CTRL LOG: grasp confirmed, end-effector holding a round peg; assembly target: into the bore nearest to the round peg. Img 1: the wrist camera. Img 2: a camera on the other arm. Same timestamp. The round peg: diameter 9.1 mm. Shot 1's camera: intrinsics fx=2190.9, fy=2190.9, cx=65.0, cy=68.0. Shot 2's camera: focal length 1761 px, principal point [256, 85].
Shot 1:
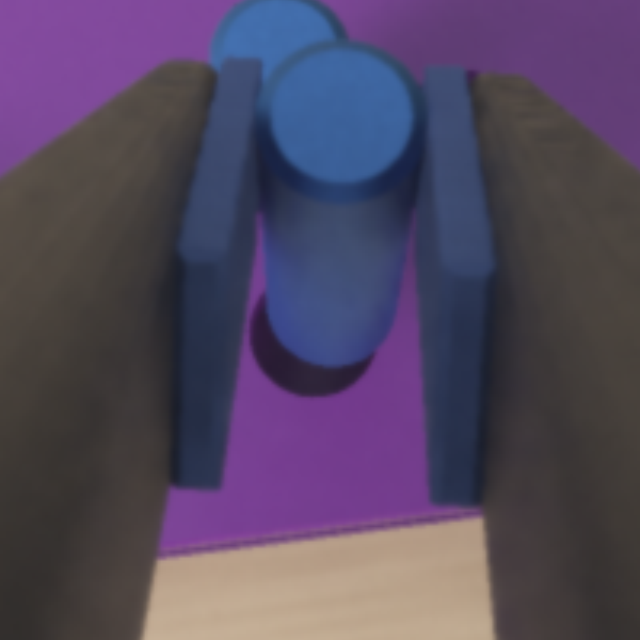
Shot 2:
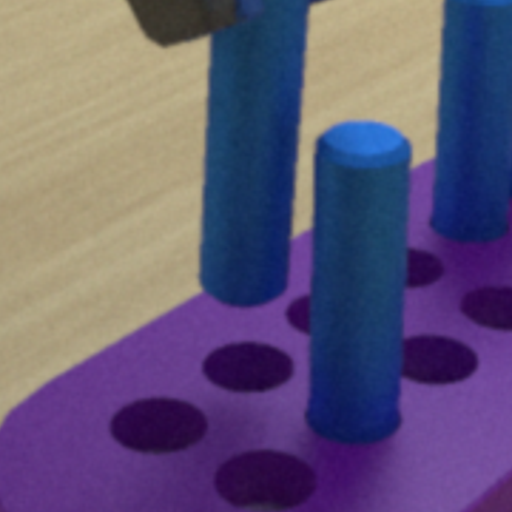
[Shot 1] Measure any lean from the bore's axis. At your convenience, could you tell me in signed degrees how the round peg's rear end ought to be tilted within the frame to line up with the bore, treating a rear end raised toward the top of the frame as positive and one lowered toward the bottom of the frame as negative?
-5°
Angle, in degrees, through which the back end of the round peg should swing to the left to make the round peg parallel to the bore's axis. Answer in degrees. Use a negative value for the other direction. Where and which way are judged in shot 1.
0
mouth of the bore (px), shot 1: [313, 332]
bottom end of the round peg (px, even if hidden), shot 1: [331, 305]
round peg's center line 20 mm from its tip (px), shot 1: [335, 232]
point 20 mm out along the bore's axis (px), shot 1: [312, 291]
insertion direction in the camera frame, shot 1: [0.11, 0.25, 0.96]
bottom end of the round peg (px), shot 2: [242, 287]
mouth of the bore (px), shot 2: [248, 366]
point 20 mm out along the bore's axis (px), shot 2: [249, 195]
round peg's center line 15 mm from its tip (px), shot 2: [251, 158]
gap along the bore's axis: 10.3 mm
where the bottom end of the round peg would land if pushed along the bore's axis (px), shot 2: [242, 373]
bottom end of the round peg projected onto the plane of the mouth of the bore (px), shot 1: [330, 325]
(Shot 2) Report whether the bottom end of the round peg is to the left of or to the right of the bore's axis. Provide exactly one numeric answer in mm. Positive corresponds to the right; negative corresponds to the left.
-0.6
